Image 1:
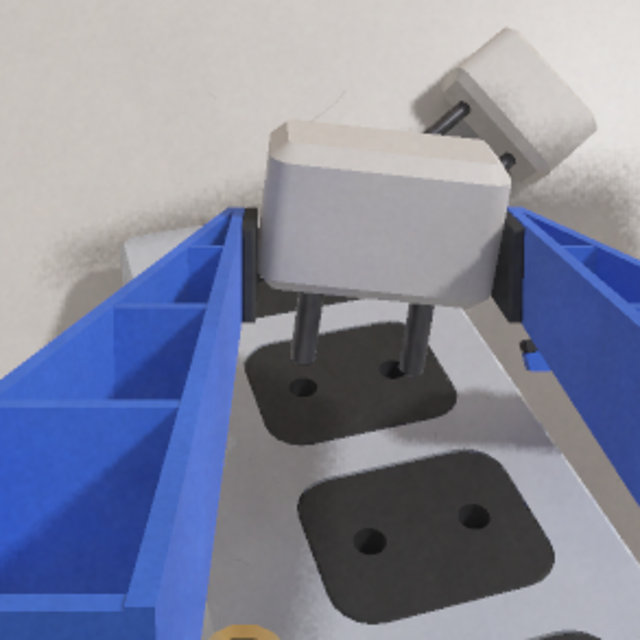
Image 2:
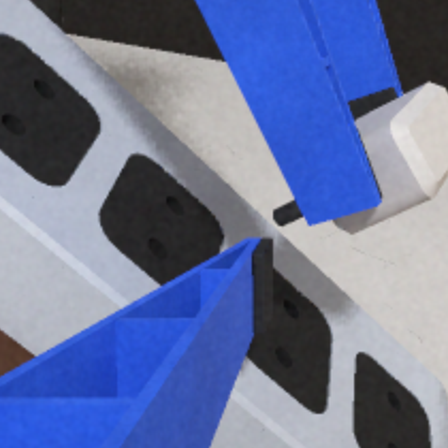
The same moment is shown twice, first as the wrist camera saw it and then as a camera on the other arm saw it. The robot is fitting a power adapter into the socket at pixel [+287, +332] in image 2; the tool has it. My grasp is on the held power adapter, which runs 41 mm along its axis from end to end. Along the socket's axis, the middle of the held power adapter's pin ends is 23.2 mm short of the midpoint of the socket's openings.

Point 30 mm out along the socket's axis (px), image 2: (379, 264)
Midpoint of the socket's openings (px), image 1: (348, 378)

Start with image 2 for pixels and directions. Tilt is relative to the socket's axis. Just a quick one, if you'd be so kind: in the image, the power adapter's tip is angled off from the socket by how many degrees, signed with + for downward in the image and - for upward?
-11°

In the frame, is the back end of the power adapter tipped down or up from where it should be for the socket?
down
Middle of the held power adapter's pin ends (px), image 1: (356, 365)

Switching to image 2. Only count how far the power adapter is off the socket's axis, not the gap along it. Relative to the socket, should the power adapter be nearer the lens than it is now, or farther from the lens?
Farther
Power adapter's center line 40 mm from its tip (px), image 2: (437, 133)

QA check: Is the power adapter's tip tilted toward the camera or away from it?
The tip is tilted 6° away from the camera.
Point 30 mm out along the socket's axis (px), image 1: (349, 254)
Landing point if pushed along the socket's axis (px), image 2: (223, 257)
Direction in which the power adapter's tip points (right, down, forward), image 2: [-0.82, 0.40, 0.41]
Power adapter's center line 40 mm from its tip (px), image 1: (389, 147)
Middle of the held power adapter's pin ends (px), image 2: (292, 203)

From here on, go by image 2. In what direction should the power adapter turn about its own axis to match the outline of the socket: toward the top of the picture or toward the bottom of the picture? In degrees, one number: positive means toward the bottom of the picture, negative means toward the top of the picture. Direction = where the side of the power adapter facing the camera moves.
16
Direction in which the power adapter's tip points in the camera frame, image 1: [-0.12, 0.95, 0.28]
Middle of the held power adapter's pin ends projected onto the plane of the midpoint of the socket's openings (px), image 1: (355, 466)
